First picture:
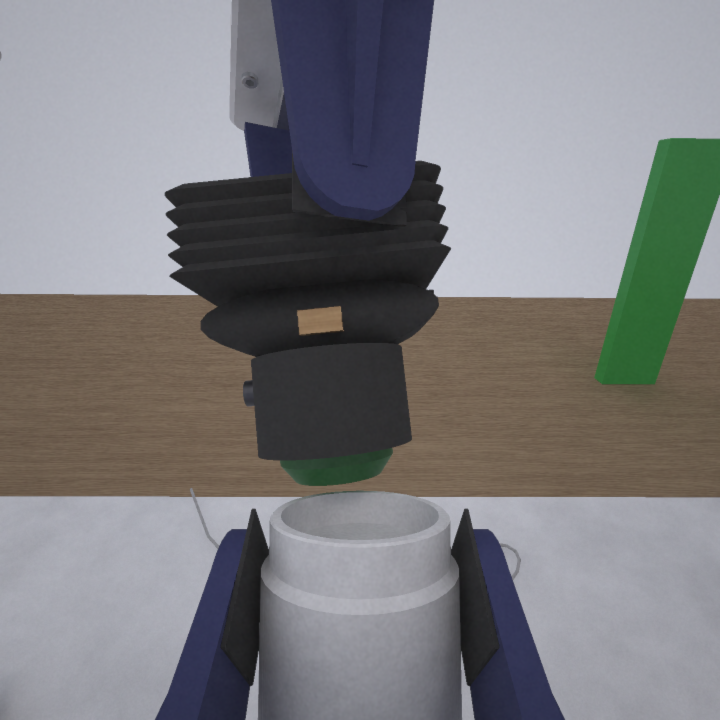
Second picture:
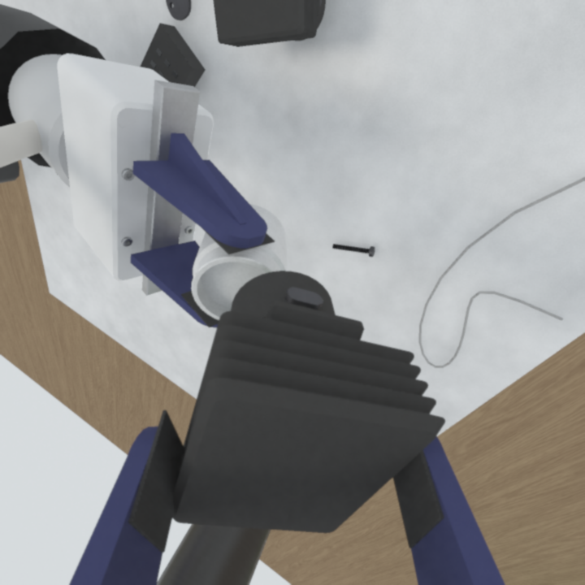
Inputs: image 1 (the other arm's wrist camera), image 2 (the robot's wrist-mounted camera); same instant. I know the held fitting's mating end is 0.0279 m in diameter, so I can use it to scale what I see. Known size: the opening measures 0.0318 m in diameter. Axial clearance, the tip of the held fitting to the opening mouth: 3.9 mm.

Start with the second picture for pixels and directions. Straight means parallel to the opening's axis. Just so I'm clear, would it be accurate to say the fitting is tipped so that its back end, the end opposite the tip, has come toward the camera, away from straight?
Yes

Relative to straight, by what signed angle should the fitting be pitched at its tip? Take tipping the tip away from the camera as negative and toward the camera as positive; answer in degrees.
+6°

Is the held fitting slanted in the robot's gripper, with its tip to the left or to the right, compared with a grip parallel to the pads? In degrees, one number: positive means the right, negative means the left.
-2

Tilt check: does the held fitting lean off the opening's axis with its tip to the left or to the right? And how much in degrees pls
1 degree left

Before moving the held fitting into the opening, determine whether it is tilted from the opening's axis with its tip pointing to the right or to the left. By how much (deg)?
1 degree left
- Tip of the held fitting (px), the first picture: (338, 475)
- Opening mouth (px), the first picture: (359, 511)
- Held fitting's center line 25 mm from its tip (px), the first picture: (329, 375)
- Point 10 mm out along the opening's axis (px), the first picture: (359, 461)
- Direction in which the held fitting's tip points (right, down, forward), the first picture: [0.10, 0.99, -0.09]
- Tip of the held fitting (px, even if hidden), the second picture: (282, 301)
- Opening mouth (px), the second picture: (237, 294)
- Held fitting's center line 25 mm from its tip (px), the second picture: (283, 348)
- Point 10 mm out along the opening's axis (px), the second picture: (234, 312)
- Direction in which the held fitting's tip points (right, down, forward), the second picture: [-0.05, -0.59, 0.81]
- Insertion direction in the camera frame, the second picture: [-0.02, -0.66, 0.75]
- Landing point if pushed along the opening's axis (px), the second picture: (282, 295)
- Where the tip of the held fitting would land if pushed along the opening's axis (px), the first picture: (338, 491)

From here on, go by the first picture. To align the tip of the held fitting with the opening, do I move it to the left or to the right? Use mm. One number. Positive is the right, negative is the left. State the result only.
5

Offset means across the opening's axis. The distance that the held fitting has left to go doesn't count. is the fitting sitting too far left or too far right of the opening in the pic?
too far left
